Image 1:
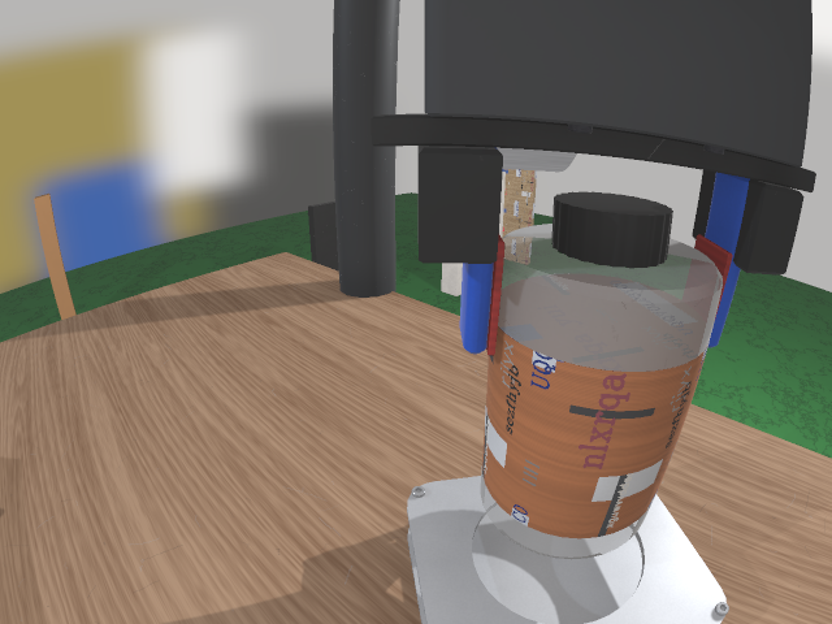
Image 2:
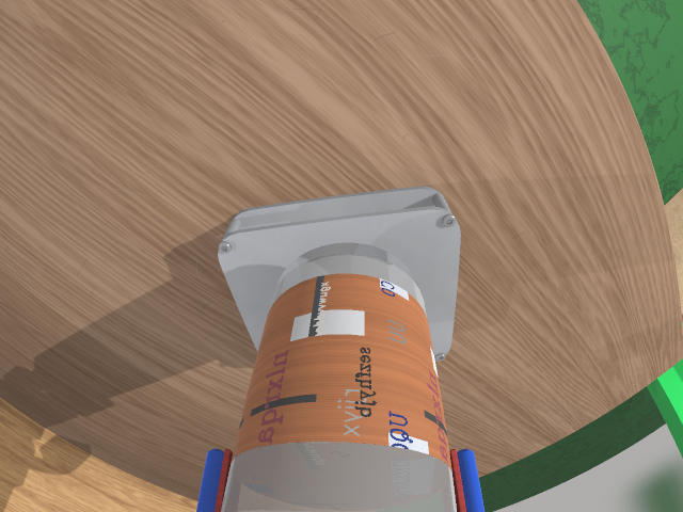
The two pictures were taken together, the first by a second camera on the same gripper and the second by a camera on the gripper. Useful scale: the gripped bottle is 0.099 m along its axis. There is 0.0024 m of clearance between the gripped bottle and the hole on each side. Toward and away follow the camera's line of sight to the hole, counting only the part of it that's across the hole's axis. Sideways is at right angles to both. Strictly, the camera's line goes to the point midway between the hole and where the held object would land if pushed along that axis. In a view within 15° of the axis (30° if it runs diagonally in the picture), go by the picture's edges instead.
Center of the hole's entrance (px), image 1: (561, 547)
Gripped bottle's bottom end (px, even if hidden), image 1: (565, 492)
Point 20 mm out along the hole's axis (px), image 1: (574, 513)
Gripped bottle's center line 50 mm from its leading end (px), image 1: (591, 373)
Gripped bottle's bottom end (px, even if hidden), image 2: (347, 313)
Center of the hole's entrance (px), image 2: (346, 302)
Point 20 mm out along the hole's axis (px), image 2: (347, 335)
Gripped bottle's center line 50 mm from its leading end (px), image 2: (343, 426)
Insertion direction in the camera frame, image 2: [0.00, -0.57, 0.82]
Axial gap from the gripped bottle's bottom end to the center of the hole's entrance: 18.5 mm
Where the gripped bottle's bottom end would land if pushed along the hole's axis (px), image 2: (347, 283)
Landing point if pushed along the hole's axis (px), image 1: (554, 524)
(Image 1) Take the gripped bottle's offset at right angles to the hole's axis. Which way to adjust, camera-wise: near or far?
Near.
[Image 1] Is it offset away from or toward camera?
Away
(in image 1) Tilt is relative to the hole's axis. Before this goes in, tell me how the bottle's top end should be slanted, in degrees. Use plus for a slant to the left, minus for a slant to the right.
-1.9°
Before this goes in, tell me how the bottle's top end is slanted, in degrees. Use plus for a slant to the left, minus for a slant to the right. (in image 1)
+1.9°
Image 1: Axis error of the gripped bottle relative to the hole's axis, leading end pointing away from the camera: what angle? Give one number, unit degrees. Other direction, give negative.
1.3
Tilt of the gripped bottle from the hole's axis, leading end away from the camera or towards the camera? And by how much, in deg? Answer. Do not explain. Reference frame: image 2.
Towards, 0.2 deg
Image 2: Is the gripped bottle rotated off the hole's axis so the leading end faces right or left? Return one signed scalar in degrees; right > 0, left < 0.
2.3
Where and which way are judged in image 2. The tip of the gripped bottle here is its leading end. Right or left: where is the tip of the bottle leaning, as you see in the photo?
right
